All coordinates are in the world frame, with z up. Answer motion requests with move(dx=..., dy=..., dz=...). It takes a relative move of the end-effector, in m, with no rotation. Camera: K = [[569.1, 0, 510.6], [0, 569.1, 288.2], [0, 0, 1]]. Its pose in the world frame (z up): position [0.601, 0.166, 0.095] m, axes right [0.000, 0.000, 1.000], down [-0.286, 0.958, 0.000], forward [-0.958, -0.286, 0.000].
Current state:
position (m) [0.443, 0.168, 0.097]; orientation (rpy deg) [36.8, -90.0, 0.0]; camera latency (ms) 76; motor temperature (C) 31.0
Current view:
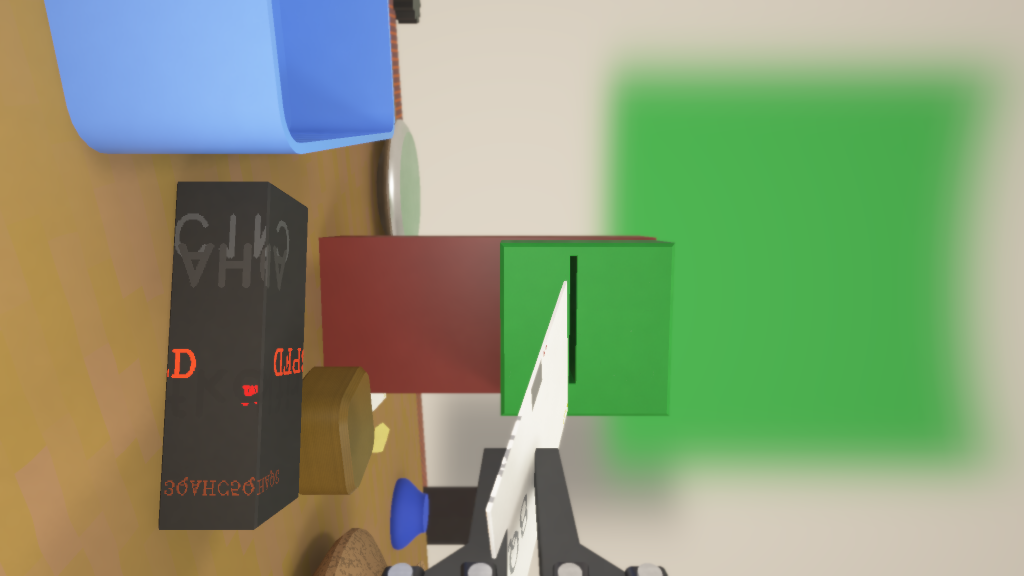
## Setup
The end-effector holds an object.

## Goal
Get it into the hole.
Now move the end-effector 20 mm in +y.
move(dx=0.000, dy=0.020, dz=0.000)
